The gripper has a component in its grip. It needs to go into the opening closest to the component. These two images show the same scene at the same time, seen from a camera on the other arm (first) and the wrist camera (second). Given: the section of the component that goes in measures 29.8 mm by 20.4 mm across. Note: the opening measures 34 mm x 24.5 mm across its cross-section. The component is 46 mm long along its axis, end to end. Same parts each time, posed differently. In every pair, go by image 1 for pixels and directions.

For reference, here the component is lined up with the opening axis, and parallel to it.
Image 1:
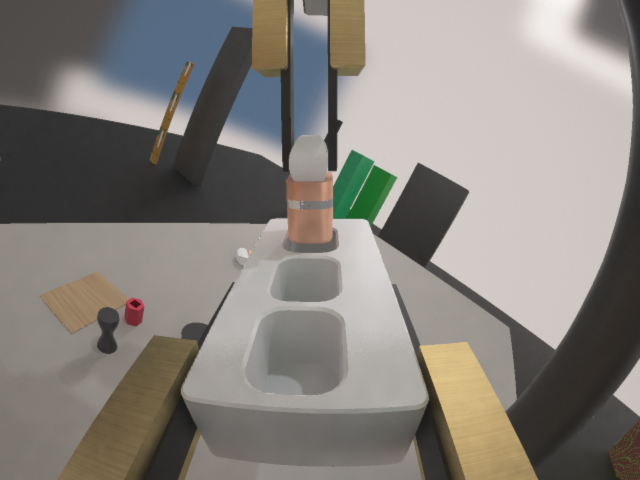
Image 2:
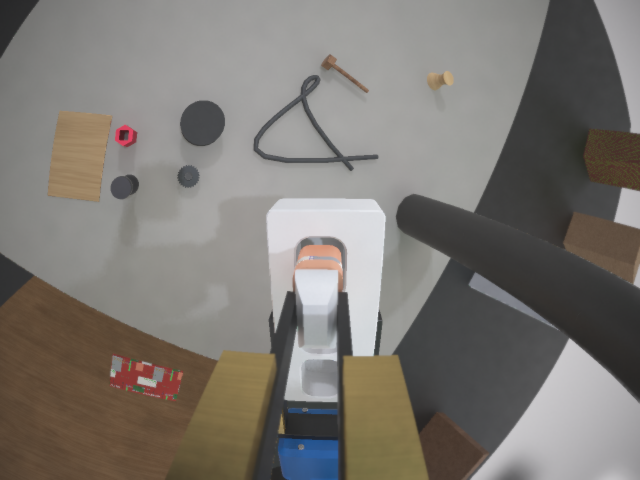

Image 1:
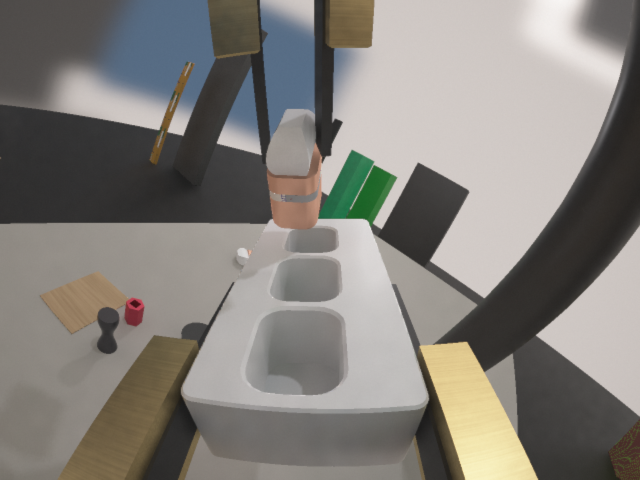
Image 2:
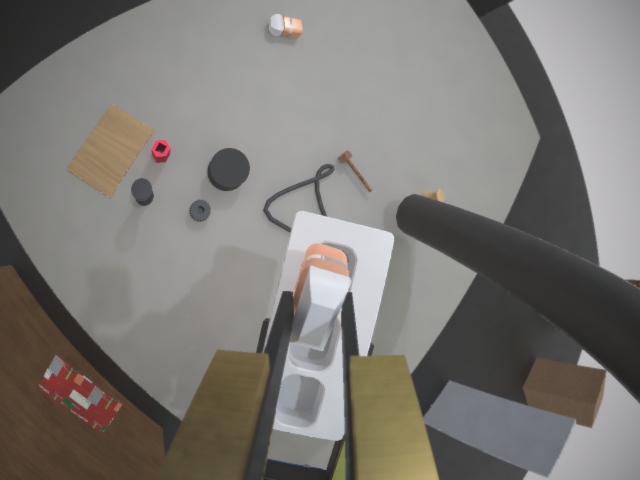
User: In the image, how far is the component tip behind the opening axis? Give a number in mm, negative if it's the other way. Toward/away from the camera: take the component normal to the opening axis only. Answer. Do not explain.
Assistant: +1
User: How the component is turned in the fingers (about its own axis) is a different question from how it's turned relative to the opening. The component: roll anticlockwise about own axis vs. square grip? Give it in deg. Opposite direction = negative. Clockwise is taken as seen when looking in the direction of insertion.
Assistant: -18
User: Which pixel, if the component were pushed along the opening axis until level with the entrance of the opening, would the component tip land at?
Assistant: (299, 237)
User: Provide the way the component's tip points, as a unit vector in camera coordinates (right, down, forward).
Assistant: [0.00, 0.69, 0.73]
